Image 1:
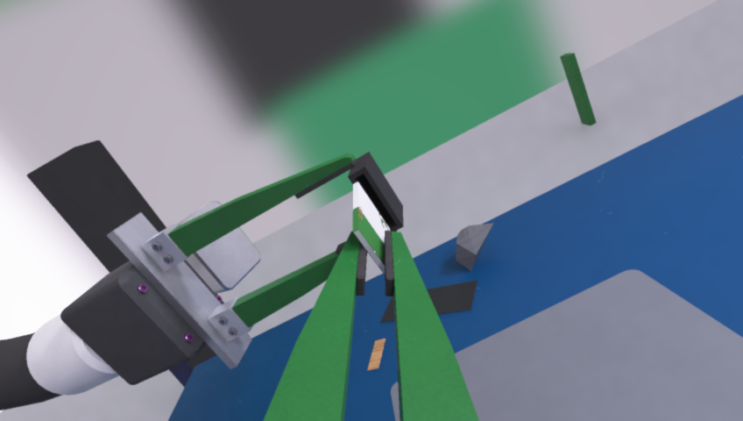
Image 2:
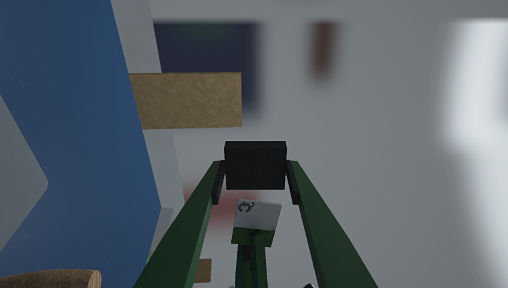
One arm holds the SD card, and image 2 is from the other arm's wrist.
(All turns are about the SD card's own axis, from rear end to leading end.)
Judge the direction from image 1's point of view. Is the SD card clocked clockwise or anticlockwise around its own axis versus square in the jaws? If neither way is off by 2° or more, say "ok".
anticlockwise
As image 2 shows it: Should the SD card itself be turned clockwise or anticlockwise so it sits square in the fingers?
anticlockwise
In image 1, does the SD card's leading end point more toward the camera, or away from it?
away
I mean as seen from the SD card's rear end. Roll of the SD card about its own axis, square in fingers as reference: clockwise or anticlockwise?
anticlockwise
